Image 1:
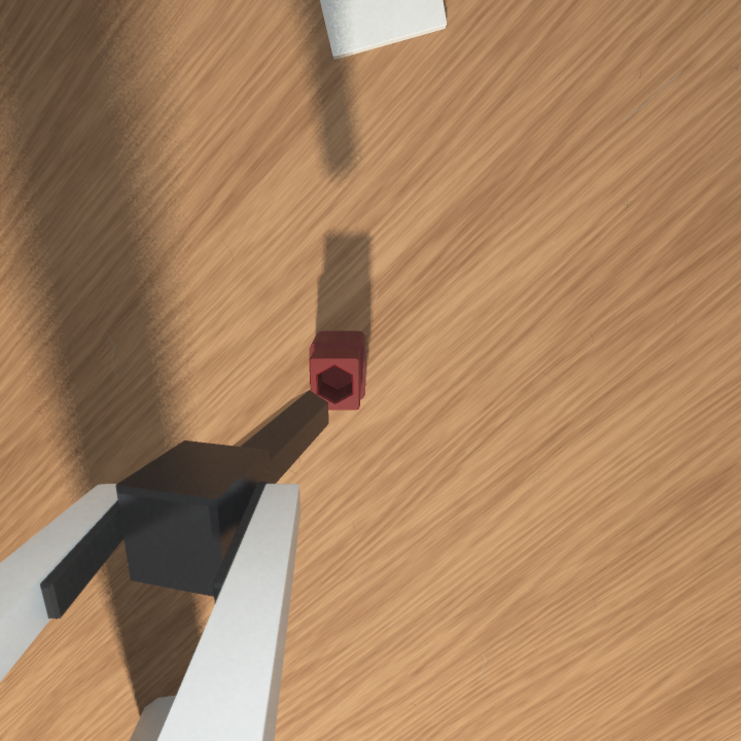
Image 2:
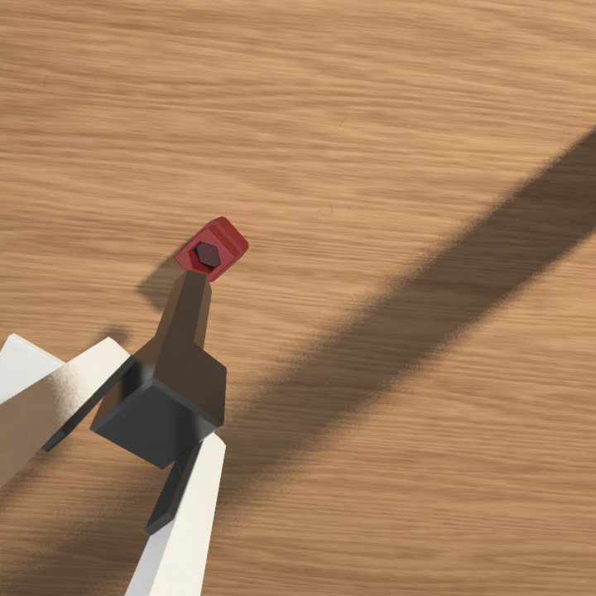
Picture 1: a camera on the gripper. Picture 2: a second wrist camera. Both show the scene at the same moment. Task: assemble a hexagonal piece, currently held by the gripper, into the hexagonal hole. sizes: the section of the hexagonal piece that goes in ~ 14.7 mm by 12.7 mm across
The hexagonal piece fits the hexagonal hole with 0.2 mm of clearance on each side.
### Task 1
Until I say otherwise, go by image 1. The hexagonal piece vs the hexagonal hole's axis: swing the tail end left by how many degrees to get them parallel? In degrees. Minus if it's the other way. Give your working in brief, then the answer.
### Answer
Tip at (310, 410)
50 mm back along its center line: (232, 484)
If it were straight, that would be at (283, 493)
The difference has a component of 52.4 px left
At about 4.46 px/mm, that's 52.4 / 4.46 = 11.7 mm
Its tail end leans asin(11.7 / 50) = 14° that way, so its tip points right
So: -14
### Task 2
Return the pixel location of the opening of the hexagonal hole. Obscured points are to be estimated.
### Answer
(334, 384)
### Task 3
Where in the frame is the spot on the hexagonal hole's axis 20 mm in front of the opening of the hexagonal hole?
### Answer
(330, 402)
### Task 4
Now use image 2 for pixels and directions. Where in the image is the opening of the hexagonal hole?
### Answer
(204, 258)
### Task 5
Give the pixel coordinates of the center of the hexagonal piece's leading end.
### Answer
(193, 285)
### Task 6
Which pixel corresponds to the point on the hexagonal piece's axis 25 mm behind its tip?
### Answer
(185, 318)
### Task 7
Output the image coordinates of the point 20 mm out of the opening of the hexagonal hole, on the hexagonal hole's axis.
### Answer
(192, 267)
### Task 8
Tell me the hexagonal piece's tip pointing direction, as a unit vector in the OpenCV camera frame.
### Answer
[-0.13, -0.47, 0.87]
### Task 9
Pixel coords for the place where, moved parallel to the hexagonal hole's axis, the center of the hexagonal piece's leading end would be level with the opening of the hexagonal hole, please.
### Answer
(210, 268)
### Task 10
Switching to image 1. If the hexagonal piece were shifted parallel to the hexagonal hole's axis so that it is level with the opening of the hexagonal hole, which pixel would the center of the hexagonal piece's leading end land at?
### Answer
(320, 381)
